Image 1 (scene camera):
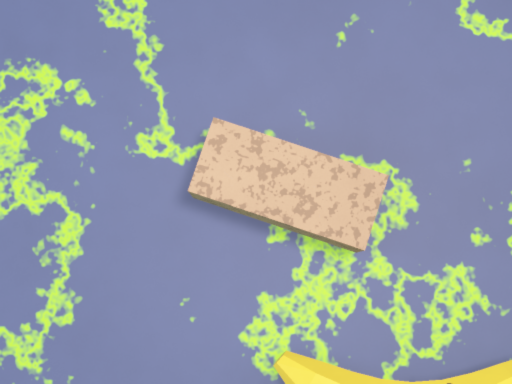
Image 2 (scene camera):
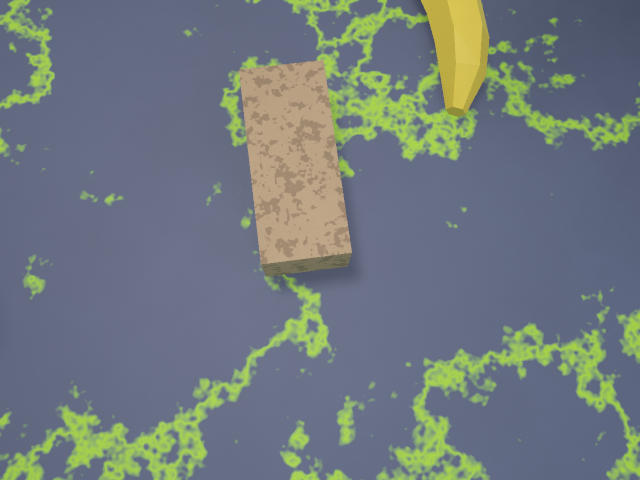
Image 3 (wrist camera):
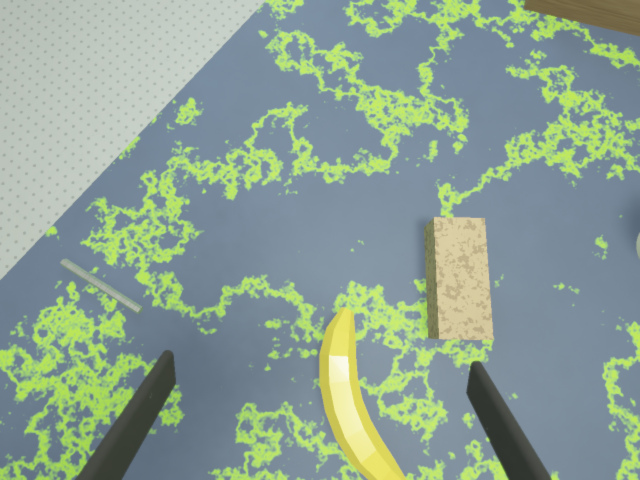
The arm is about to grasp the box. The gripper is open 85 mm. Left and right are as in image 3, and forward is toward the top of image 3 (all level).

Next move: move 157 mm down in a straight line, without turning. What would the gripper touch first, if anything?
Nothing
